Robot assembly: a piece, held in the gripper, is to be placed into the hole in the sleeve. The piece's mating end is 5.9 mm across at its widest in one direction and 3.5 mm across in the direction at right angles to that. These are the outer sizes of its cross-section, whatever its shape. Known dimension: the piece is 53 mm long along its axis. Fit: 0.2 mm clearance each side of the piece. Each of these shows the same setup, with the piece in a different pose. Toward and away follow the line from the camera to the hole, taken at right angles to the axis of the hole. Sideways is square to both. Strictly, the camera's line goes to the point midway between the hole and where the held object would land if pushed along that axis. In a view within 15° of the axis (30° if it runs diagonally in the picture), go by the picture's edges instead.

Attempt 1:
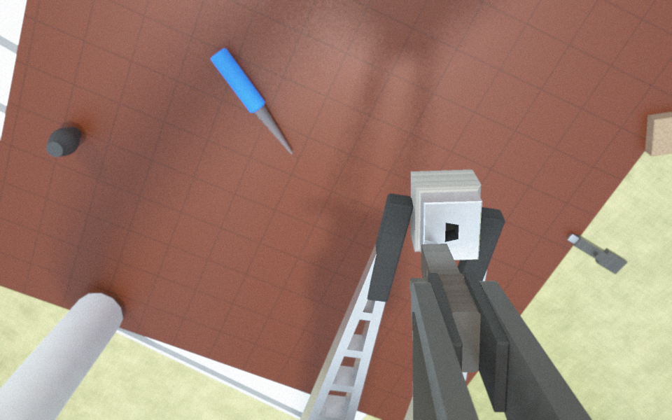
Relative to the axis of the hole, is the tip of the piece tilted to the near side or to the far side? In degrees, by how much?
far side, 6°
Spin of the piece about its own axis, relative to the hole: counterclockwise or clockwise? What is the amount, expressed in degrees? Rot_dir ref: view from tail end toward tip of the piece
0°
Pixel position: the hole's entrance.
(451, 232)
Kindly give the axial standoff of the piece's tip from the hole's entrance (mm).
1.6 mm

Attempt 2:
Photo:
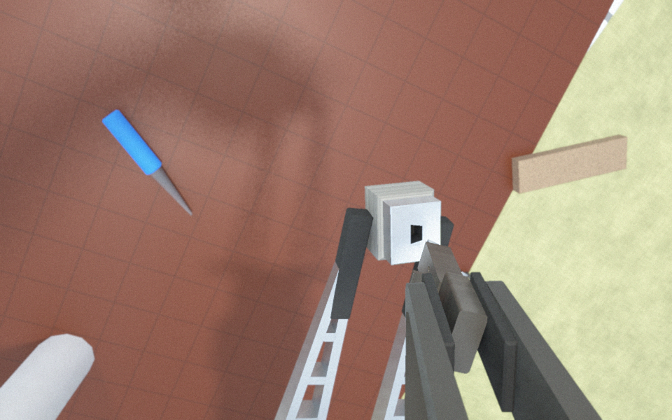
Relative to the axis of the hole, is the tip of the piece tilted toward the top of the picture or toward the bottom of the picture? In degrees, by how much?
up, 2°
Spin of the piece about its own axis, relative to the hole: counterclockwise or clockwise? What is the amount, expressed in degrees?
clockwise, 16°
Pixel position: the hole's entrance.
(416, 233)
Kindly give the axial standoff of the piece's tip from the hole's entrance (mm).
11.3 mm

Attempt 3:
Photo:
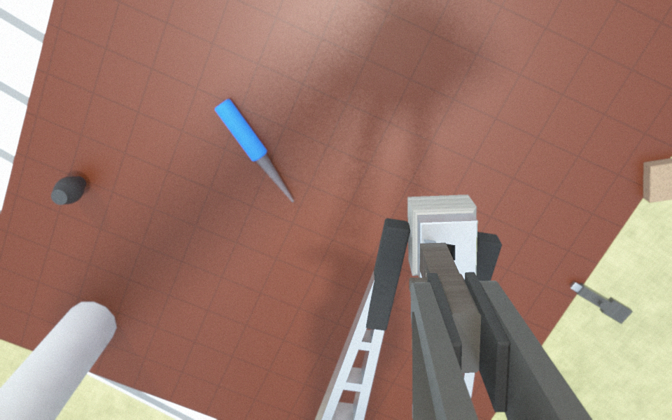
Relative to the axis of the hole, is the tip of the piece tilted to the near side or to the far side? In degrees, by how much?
near side, 1°
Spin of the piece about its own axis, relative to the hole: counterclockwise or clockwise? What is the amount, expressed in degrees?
0°
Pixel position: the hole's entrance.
(448, 252)
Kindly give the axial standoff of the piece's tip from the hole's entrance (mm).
0.2 mm

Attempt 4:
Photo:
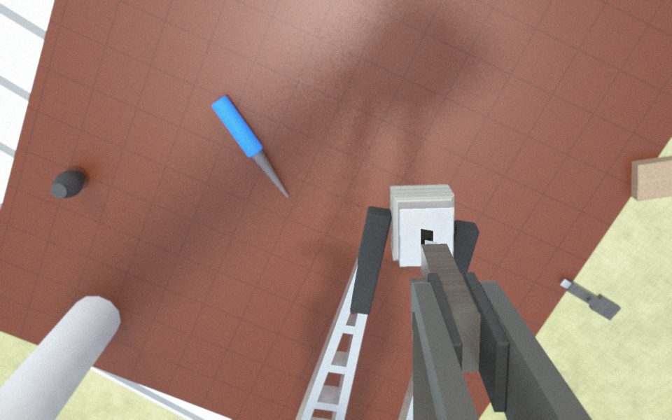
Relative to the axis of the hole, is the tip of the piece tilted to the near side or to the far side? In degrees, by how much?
0°
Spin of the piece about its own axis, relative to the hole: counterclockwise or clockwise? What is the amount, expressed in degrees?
0°
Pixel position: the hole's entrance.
(426, 238)
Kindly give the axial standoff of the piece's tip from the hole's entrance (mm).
9.2 mm

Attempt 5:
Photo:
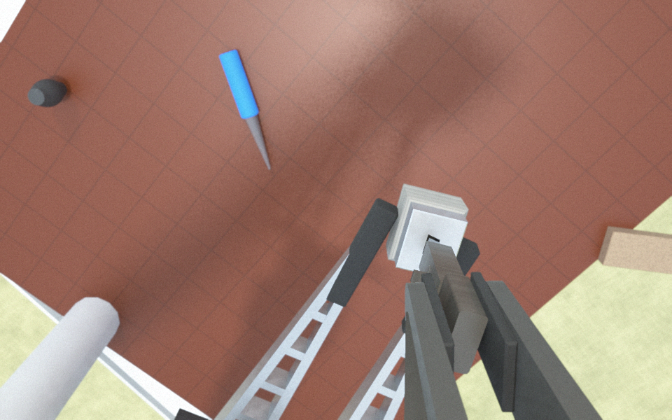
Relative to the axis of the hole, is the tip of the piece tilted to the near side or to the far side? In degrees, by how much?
0°
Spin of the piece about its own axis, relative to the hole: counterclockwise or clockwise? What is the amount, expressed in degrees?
0°
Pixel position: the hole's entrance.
(431, 245)
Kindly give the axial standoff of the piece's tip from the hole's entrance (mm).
1.9 mm
